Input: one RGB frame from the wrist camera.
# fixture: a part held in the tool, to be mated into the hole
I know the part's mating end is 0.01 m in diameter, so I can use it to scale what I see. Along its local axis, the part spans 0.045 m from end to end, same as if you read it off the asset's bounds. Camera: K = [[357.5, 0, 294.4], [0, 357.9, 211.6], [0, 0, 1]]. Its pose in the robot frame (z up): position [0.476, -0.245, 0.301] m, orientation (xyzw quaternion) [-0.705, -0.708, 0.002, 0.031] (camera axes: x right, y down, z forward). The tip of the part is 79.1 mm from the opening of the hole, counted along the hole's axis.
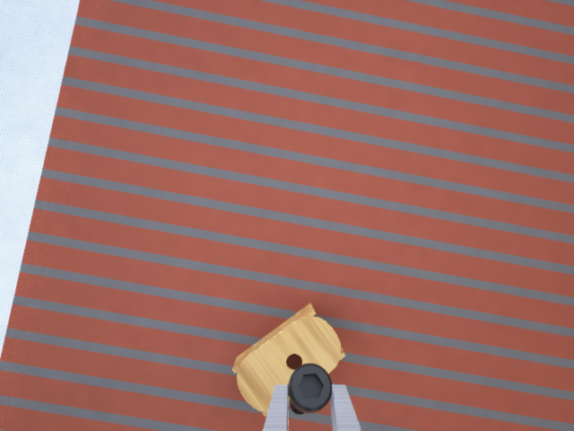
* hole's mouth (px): (294, 362)
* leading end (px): (299, 402)
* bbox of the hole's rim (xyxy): [286, 353, 302, 370]
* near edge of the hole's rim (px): (293, 353)
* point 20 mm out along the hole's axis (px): (295, 374)
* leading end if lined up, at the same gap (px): (301, 427)
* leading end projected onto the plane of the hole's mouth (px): (293, 345)
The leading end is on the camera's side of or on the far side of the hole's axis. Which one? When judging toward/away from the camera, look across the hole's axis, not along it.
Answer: camera's side
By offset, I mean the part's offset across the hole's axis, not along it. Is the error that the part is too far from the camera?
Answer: No
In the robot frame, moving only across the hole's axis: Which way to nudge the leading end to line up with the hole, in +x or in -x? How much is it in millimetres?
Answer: +x, 11.0 mm
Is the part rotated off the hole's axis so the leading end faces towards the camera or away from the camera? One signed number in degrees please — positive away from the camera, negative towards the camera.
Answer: 31
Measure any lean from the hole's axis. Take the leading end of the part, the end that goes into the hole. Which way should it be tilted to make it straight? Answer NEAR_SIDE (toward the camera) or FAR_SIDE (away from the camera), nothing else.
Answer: NEAR_SIDE
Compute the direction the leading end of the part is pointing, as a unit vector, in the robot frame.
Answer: [0.52, -0.04, -0.85]
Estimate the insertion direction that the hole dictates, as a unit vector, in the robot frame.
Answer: [0.00, 0.00, -1.00]
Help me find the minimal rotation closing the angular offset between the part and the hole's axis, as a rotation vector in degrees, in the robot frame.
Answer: [2, 32, 0]
